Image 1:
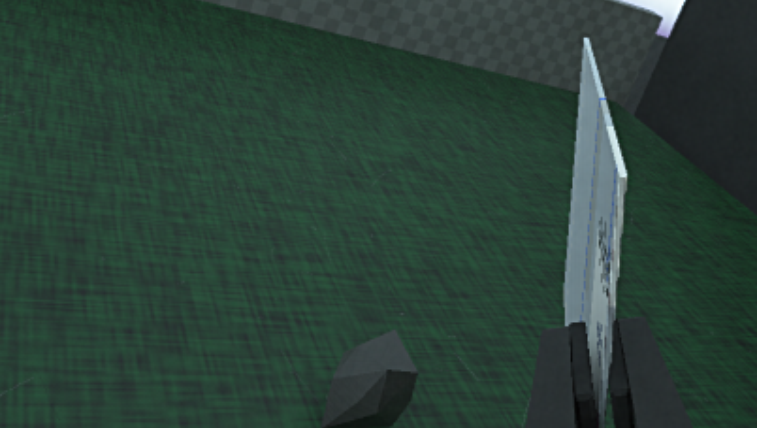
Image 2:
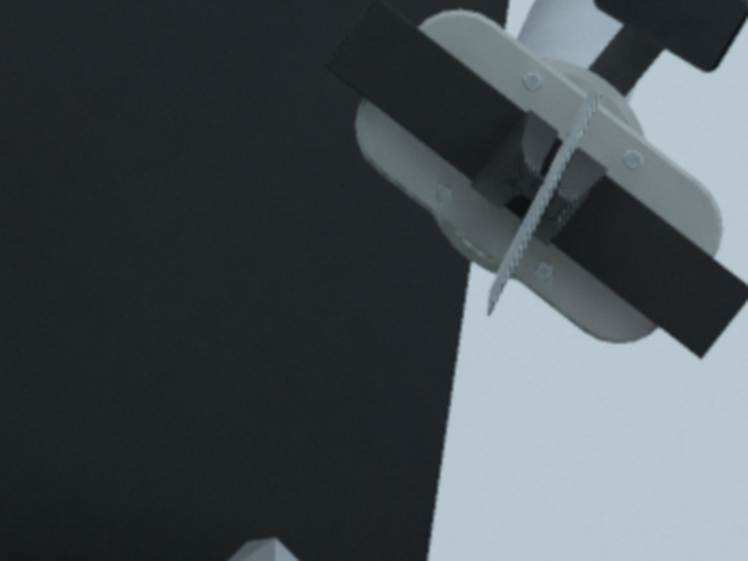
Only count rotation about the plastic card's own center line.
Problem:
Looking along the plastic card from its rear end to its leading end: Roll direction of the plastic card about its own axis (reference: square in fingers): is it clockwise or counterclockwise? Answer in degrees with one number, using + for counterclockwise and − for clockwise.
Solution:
-11

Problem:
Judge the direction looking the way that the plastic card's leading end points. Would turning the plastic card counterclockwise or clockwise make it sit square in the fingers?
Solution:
Counterclockwise

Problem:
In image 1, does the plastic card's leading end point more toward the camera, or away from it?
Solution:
Away
